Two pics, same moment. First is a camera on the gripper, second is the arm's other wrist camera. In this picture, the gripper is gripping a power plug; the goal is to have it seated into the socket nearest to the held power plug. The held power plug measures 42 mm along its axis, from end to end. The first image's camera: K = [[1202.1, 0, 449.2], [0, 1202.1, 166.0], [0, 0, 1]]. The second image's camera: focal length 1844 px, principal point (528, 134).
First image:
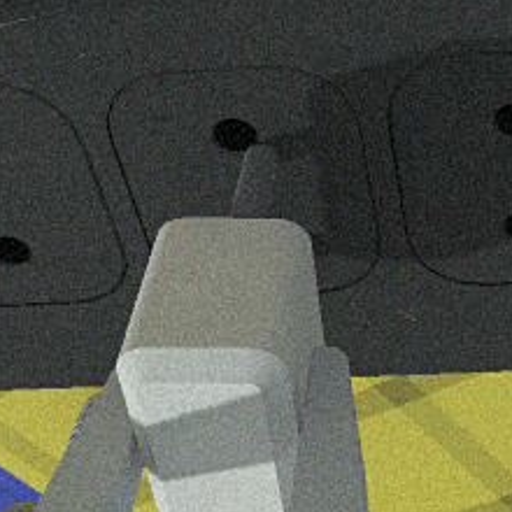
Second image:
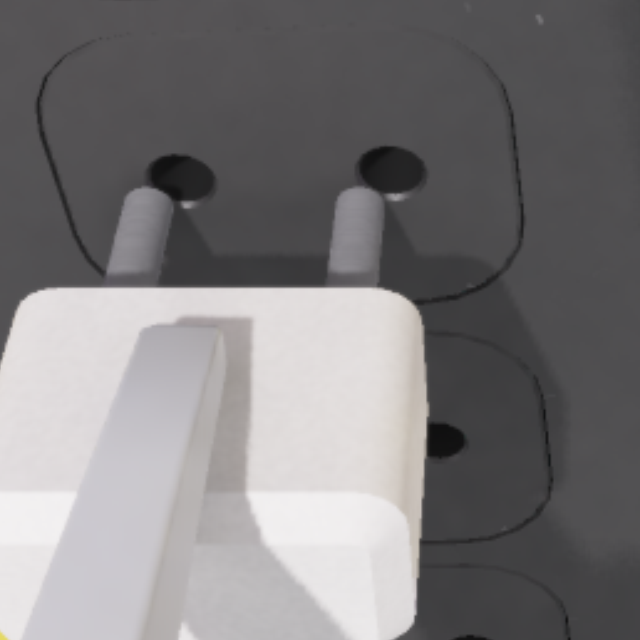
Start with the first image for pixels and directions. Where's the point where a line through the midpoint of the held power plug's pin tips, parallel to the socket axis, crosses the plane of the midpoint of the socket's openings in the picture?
(271, 206)
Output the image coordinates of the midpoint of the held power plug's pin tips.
(270, 208)
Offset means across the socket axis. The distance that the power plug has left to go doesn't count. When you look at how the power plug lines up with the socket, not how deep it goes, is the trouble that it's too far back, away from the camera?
Yes
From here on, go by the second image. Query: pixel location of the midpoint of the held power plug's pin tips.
(255, 201)
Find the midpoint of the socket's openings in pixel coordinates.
(285, 177)
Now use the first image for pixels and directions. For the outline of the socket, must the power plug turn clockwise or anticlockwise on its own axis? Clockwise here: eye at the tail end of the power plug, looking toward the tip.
anticlockwise
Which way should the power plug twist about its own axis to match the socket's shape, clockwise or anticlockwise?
anticlockwise
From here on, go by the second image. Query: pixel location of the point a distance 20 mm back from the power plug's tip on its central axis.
(226, 368)
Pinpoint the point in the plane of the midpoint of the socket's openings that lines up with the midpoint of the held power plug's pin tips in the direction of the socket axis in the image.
(256, 198)
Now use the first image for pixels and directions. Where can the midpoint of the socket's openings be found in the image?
(249, 190)
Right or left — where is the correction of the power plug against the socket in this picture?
Left
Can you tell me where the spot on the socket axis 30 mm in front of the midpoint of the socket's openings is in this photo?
(210, 362)
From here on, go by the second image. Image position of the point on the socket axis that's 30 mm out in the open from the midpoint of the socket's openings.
(235, 439)
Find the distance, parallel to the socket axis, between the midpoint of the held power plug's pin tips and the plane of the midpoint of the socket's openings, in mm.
0.4 mm
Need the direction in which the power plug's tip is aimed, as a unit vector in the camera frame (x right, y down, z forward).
[0.01, -0.65, 0.76]
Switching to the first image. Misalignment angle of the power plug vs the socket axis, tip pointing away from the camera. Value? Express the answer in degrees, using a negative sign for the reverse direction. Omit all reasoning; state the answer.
+1
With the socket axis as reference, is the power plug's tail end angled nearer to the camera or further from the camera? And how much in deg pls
1° nearer
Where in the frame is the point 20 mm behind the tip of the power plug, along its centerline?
(247, 315)
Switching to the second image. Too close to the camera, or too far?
Too far.
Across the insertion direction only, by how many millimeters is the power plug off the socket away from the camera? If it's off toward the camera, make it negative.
+3.2 mm
